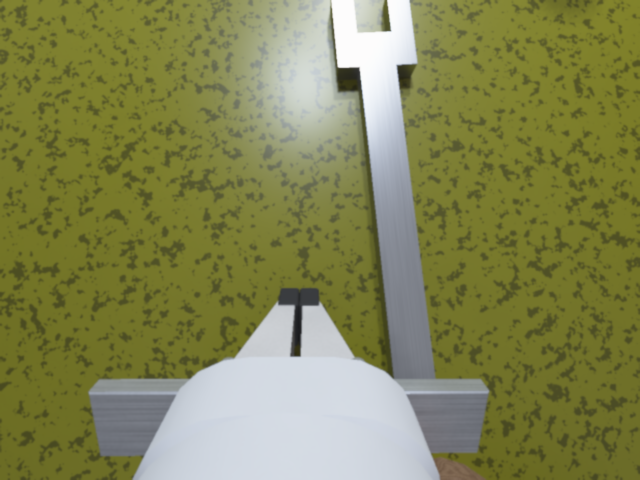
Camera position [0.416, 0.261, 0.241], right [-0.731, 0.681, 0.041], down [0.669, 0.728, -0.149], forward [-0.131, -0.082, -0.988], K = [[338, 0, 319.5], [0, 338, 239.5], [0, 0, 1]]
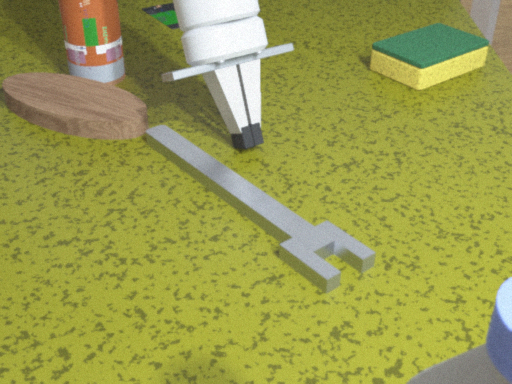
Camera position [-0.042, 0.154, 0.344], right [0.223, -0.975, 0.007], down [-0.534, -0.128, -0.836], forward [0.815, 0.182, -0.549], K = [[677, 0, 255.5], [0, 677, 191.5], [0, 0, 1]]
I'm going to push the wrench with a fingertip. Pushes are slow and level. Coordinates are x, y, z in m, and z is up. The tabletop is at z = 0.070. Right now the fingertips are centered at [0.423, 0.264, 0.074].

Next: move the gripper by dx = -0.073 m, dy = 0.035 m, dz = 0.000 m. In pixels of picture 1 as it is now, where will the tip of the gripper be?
[453, 257]

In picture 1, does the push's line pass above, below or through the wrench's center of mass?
Below it

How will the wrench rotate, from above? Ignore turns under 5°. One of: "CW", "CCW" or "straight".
CCW
